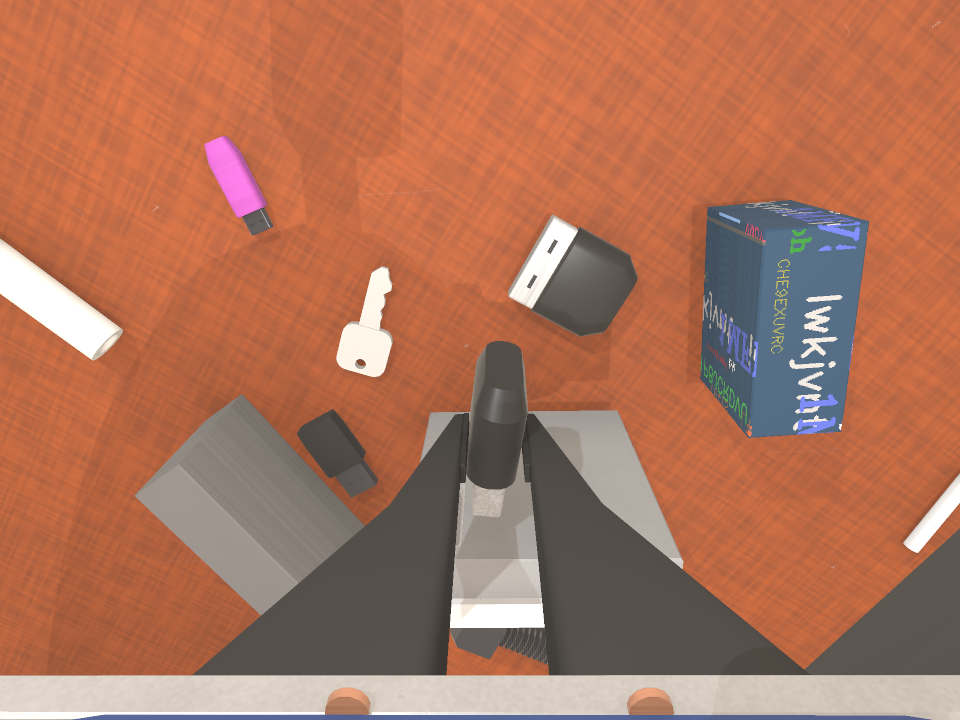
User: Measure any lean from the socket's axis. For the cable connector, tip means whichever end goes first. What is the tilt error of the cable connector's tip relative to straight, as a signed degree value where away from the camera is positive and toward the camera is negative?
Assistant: +9.2°

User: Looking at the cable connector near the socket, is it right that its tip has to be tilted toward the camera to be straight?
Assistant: Yes

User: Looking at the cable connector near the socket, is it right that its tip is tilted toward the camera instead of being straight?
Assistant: No

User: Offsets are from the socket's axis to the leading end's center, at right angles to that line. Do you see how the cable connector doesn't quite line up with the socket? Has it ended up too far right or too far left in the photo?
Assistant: It's ended up too far right.

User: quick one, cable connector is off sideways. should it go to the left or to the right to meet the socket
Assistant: to the left

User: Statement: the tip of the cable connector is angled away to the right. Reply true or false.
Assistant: false

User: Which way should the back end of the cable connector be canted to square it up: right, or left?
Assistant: It should be canted left.
